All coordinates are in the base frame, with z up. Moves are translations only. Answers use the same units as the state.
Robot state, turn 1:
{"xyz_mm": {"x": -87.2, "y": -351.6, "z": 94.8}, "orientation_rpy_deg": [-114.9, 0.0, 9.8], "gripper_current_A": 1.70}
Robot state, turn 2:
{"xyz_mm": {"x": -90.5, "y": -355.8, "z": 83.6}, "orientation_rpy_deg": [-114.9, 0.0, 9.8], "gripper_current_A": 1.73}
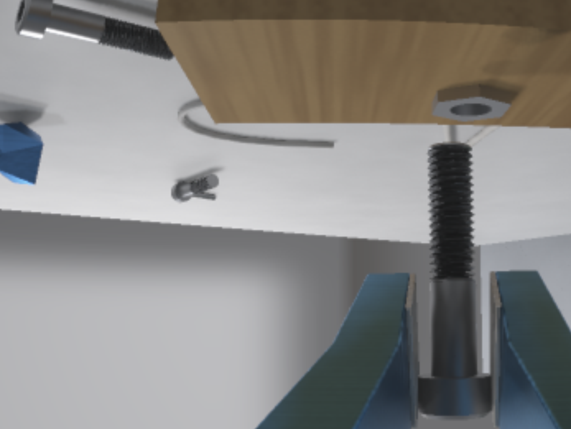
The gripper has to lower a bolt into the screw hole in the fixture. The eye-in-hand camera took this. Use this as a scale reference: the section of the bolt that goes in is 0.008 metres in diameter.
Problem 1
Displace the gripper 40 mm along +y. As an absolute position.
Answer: {"x": -90.5, "y": -315.8, "z": 83.6}
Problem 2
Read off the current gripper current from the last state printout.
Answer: 1.73 A
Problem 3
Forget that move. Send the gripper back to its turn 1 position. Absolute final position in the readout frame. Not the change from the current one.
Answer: {"x": -87.2, "y": -351.6, "z": 94.8}
